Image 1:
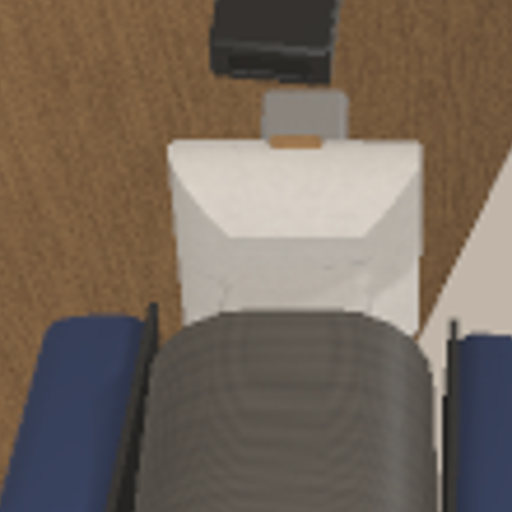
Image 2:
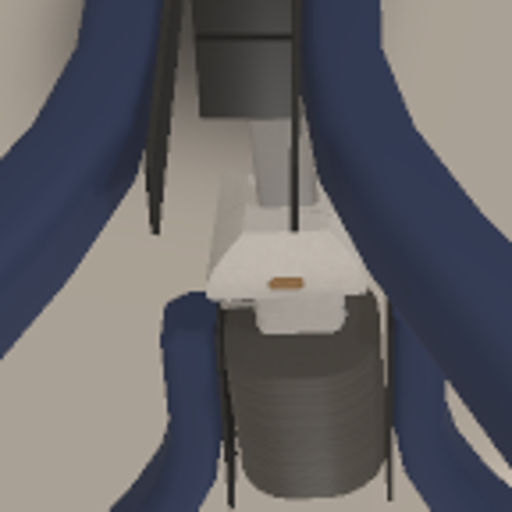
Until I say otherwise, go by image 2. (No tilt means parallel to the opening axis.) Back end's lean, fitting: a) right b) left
a
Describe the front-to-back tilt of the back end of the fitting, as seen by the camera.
Leaning toward the camera
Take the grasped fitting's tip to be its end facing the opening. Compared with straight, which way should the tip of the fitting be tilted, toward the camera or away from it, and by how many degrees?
Toward the camera, 15°
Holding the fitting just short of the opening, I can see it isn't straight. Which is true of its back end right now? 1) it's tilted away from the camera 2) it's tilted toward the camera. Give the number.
2
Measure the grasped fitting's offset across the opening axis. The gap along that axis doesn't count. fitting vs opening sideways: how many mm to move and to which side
3 mm, left
